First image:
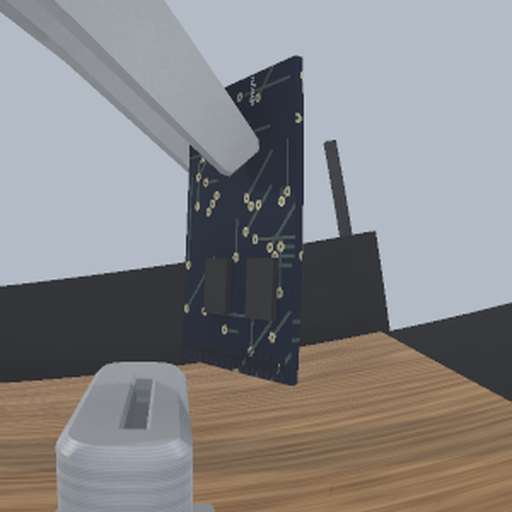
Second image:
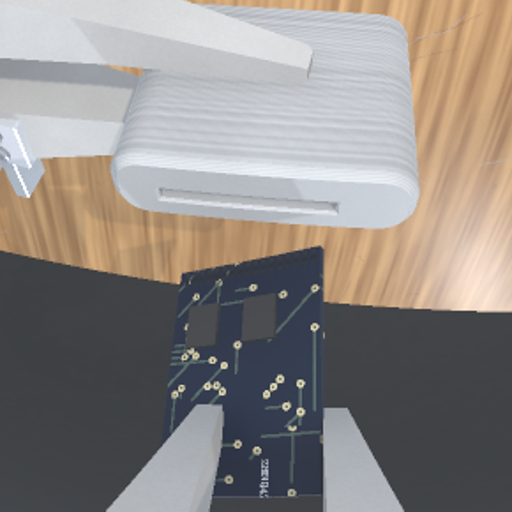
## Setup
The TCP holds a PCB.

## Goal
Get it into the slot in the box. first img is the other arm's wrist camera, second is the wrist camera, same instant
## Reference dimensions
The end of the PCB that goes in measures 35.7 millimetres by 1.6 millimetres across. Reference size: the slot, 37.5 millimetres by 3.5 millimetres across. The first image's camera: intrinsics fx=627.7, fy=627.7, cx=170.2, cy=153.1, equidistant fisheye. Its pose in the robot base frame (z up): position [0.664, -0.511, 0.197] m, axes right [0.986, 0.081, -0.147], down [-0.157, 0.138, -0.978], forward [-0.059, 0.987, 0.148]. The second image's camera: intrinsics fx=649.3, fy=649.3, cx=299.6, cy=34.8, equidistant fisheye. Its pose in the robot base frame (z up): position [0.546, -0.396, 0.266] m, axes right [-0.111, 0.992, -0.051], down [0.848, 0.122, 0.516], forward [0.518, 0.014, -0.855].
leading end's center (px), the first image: [231, 370]
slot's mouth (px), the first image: [140, 397]
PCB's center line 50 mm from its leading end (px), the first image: [240, 97]
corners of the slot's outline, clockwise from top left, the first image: [136, 375], [152, 375], [145, 428], [122, 427]
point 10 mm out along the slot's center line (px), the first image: [140, 343]
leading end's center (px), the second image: [249, 261]
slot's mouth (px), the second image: [246, 202]
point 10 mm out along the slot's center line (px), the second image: [240, 242]
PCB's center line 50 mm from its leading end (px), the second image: [235, 482]
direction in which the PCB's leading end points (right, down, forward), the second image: [0.01, -0.67, 0.74]
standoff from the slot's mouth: 4.9 mm
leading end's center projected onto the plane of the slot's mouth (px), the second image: [251, 243]
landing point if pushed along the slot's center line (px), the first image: [231, 396]

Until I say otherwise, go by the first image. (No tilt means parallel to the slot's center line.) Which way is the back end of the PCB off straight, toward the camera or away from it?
Away from the camera, by 3°.

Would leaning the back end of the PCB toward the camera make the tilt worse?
No

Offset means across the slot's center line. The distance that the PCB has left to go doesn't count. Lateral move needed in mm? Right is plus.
-16.3 mm

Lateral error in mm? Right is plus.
16.3 mm

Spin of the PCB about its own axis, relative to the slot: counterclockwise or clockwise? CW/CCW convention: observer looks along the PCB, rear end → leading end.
counterclockwise

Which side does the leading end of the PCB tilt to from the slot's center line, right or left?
left

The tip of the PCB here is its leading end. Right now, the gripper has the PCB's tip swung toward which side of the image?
Left

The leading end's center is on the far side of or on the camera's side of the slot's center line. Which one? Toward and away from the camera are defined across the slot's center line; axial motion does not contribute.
far side

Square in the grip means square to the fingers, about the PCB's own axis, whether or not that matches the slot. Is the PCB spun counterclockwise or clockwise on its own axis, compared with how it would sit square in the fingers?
counterclockwise

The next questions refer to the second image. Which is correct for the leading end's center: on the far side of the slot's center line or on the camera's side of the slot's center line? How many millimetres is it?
far side, 16.1 mm
